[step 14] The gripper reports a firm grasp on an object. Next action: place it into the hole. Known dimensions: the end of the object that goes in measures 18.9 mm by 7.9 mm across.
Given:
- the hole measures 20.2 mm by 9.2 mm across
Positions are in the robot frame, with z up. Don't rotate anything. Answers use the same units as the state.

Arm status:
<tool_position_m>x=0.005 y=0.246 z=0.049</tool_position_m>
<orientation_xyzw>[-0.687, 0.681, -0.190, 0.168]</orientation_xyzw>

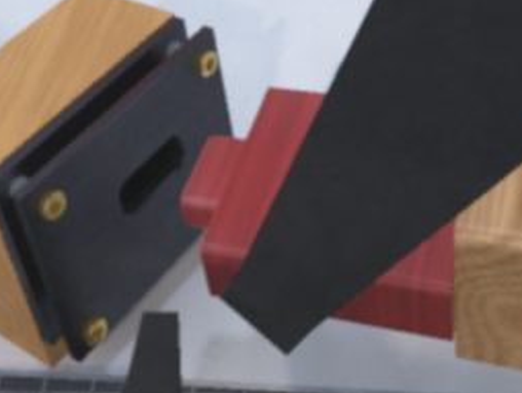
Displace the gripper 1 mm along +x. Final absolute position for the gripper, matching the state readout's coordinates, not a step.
x=0.006 y=0.246 z=0.049
